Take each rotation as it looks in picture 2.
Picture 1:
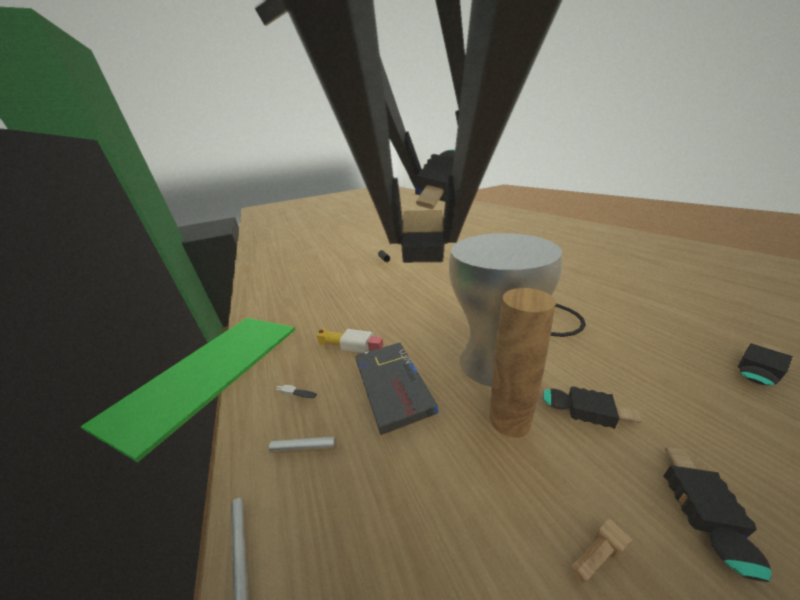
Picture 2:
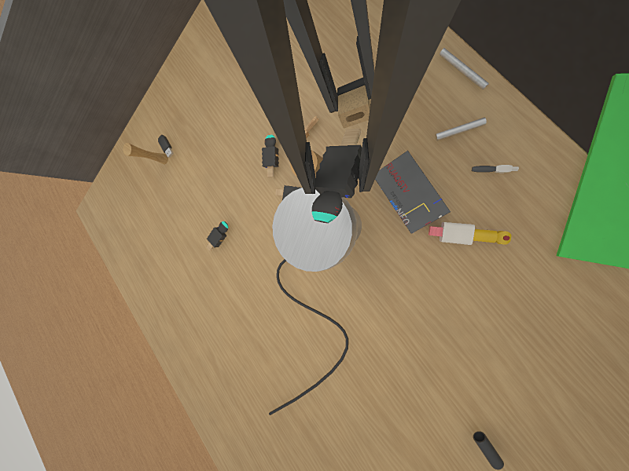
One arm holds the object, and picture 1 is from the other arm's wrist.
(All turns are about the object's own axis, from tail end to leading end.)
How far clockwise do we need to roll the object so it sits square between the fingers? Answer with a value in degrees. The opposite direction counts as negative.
24
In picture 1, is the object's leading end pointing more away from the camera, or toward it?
Toward
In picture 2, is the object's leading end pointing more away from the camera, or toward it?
Away
